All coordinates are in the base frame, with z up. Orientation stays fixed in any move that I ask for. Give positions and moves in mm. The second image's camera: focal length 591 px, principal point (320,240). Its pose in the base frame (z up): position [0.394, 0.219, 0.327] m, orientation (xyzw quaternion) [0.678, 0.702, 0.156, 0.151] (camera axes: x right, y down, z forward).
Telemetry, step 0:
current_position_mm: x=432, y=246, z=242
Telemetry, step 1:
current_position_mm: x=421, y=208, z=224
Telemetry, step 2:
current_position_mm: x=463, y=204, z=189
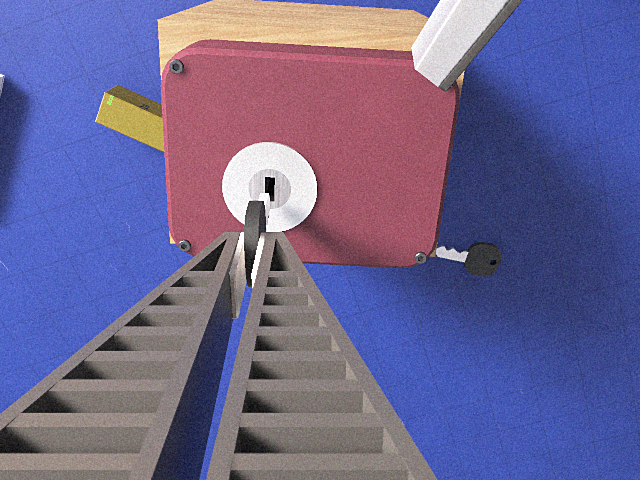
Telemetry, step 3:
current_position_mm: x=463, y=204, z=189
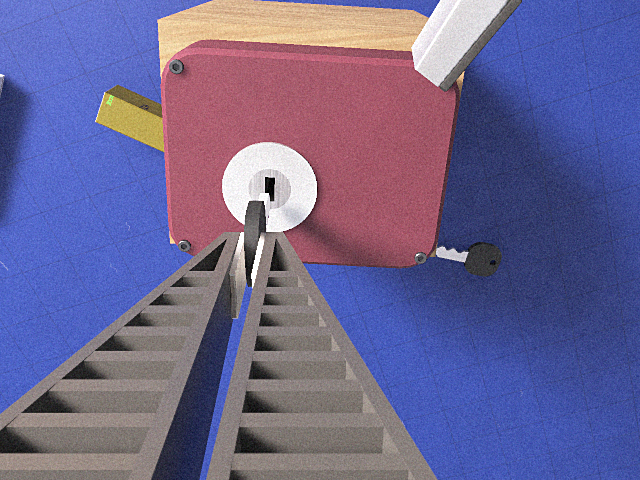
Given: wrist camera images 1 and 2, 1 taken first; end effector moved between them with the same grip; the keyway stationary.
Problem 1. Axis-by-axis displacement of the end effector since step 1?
x=42, y=-4, z=-35
